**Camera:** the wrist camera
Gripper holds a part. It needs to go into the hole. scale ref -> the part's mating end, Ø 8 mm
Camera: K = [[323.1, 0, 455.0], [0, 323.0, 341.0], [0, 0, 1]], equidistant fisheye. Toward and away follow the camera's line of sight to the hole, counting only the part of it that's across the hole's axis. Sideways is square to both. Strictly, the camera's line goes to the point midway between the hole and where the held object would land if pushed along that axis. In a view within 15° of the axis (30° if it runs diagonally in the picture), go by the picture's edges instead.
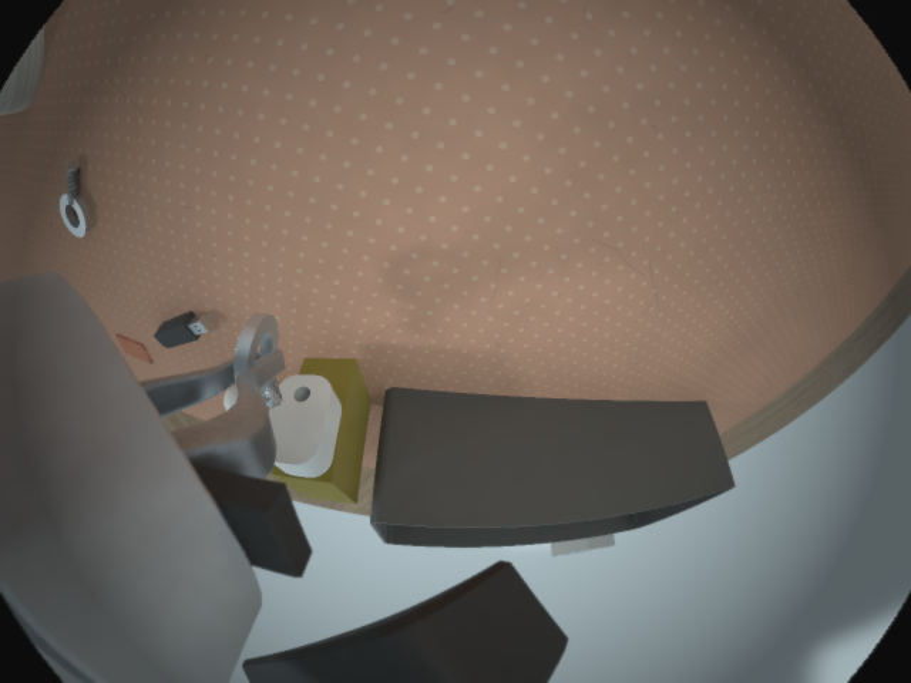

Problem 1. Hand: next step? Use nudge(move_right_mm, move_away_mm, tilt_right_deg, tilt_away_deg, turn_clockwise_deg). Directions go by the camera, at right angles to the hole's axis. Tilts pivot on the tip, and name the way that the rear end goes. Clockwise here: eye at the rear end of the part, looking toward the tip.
nudge(11.6, 2.3, -11, 13, 0)
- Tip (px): (273, 400)
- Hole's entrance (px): (301, 394)
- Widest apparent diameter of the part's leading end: 18 px
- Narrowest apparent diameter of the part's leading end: 16 px
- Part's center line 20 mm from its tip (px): (264, 373)
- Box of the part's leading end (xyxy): [264, 392, 282, 408]
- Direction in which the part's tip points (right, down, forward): [-0.28, 0.62, 0.73]
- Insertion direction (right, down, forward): [0.00, 0.65, 0.76]
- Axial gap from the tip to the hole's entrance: 11.0 mm
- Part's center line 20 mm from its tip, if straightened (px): (250, 371)
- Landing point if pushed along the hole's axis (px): (284, 413)
